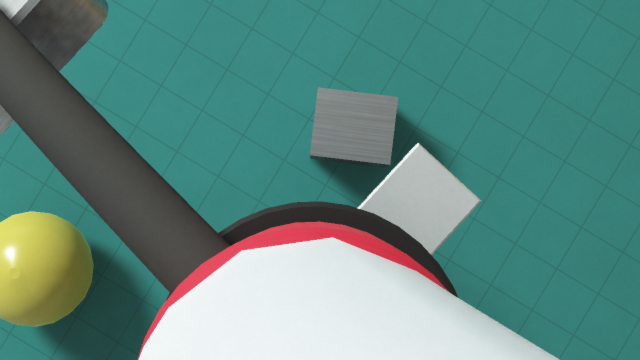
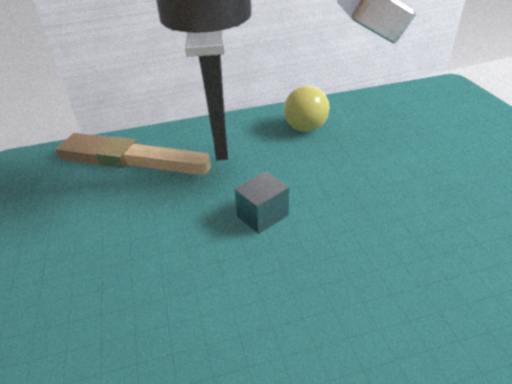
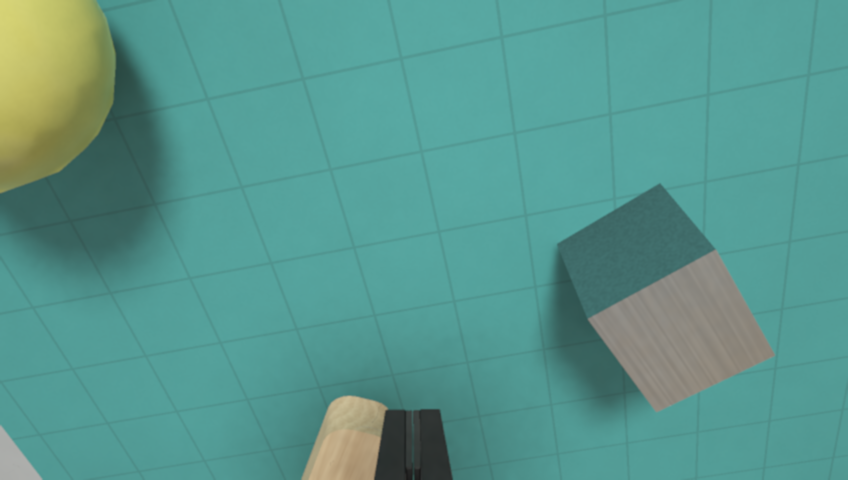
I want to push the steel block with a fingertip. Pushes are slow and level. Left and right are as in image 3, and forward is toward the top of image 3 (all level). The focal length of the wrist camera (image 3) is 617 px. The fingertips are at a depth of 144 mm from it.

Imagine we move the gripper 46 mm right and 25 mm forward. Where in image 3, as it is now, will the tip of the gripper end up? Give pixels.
[627, 337]

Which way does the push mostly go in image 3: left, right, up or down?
right

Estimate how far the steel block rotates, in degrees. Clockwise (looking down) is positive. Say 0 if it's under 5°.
0
